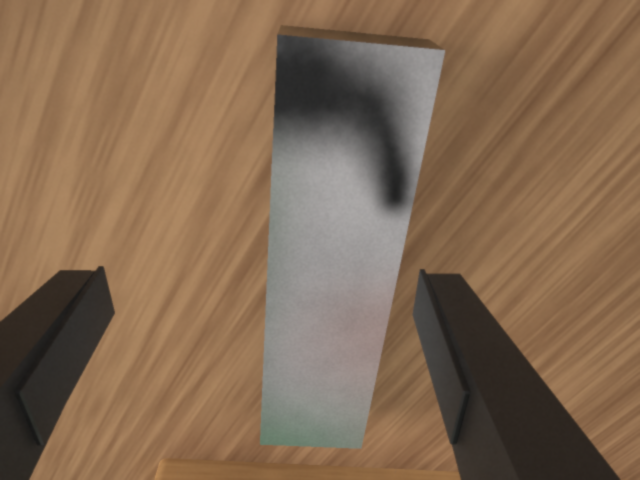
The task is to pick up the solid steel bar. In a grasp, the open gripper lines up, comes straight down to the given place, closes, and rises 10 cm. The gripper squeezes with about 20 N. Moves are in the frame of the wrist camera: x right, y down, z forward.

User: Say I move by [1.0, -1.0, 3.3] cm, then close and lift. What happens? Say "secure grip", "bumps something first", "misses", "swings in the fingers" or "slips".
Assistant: secure grip

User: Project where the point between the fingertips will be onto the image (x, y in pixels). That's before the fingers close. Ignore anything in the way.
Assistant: [314, 245]
